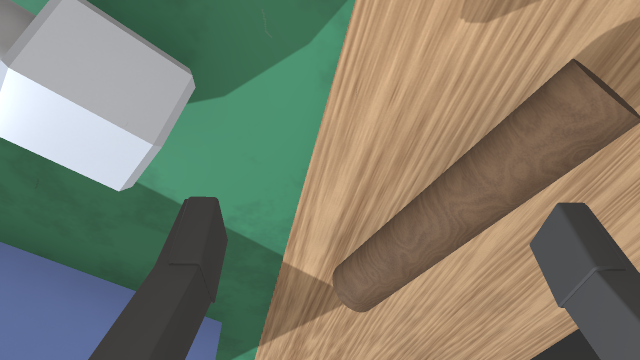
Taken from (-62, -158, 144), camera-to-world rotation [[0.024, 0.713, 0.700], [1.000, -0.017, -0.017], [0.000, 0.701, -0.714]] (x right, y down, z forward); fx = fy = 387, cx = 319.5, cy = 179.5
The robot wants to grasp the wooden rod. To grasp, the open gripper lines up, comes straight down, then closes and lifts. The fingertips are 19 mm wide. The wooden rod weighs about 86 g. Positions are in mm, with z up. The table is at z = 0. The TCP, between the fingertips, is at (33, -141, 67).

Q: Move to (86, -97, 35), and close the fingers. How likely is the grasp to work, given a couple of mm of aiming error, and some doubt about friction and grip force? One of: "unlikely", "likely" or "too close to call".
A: unlikely

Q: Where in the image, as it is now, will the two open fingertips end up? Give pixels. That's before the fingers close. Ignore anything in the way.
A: (351, 239) and (564, 242)
